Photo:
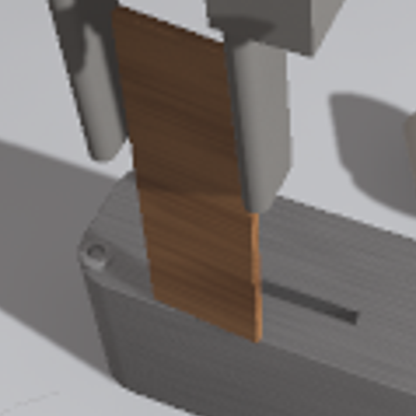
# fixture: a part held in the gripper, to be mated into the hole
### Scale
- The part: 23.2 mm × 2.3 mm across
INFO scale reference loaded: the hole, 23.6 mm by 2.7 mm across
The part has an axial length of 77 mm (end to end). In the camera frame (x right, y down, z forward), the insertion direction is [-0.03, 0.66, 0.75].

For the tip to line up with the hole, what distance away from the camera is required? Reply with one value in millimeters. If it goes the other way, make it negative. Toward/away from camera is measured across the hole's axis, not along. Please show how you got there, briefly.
Tip at [207, 317], hole at [300, 297]
Gap along the axis ≈ 0.9 mm
Pushed straight in, it lands at [208, 319]
Its miss has a component of 11.8 px closer to the camera
Scale that way ≈ 4.36 px/mm
Offset = 11.8 / 4.36 = 2.7 mm
Answer: 2.7
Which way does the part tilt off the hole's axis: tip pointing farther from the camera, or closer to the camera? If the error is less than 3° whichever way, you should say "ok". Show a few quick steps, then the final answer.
If it were straight, the part would be seen about 32° from end-on
It's seen about 34° from end-on
Its top leans 34 - 32 = 2° farther from the camera, so its tip points closer to the camera
Answer: ok
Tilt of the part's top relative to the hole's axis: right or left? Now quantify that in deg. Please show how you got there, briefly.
Tip at [207, 317]
50 mm back along its center line: [191, 148]
If it were straight, that would be at [184, 159]
The difference has a component of 7.0 px right
At about 6.09 px/mm, that's 7.0 / 6.09 = 1.1 mm
Its top leans asin(1.1 / 50) = 1° that way, so its tip points left
Answer: right, 1°
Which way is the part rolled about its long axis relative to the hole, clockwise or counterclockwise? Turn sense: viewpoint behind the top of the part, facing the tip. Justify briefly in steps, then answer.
Across its tip, its midline runs from [156, 294] to [260, 340]
Matched to the hole, that would run from [154, 298] to [262, 336]
So it's rolled about 5° clockwise
Answer: clockwise
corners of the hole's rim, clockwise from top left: [249, 273], [358, 310], [353, 321], [243, 284]
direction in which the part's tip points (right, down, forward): [-0.05, 0.69, 0.72]
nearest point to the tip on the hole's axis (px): [300, 295]
